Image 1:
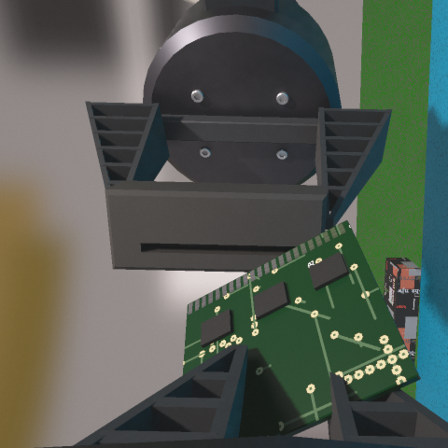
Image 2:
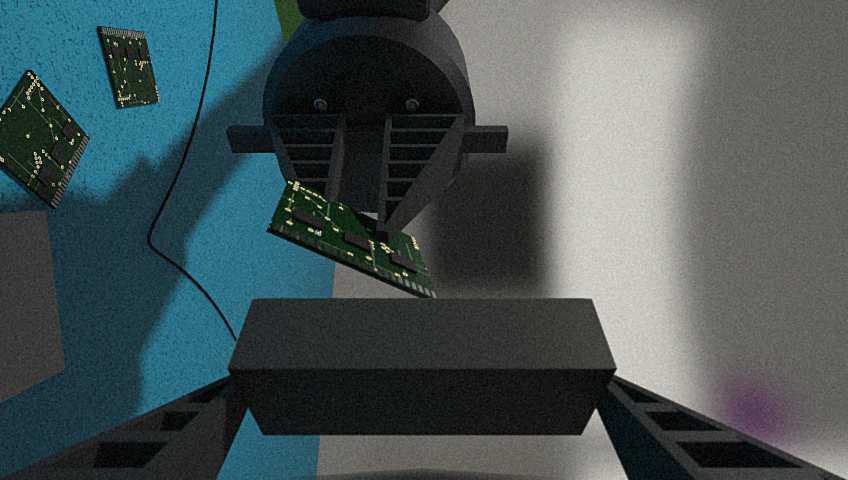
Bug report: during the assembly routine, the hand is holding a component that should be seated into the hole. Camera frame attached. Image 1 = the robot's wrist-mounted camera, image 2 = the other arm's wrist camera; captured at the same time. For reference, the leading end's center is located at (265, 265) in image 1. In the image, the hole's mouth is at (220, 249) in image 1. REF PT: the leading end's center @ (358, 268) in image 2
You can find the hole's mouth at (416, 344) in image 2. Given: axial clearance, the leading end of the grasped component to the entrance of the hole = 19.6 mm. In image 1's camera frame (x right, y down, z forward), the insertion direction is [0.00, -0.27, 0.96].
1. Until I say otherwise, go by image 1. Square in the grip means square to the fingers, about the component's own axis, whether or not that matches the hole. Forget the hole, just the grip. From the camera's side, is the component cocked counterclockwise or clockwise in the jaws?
counterclockwise

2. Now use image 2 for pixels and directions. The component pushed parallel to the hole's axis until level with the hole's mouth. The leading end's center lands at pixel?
(348, 336)

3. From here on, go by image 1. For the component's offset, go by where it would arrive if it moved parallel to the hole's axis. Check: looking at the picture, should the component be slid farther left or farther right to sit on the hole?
Farther left

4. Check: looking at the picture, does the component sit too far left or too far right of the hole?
Too far right

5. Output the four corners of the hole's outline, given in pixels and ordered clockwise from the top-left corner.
(140, 242), (300, 246), (300, 256), (141, 252)

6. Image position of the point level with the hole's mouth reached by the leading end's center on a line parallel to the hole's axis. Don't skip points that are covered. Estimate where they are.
(269, 240)

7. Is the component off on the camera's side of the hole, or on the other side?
the camera's side

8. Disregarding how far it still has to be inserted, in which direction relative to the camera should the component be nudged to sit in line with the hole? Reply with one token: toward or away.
away

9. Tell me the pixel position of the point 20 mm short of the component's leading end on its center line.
(275, 328)

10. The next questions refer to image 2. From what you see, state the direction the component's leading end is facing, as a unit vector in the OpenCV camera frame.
[0.16, 0.39, -0.91]

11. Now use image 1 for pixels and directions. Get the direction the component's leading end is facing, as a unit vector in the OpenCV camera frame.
[-0.15, -0.58, 0.80]

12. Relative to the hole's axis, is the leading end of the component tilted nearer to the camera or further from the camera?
Nearer

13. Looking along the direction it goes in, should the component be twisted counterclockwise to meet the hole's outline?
No.

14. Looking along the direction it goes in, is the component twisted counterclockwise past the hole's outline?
Yes.

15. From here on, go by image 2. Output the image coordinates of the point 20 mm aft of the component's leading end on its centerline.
(355, 237)

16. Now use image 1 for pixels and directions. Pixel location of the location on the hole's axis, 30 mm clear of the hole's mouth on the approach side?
(198, 293)

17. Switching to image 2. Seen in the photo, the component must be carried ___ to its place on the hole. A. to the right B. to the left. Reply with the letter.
A

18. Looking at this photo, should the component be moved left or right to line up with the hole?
It should be moved right.

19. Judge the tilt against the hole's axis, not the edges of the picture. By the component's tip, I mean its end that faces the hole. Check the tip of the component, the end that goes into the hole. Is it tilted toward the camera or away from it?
Toward the camera
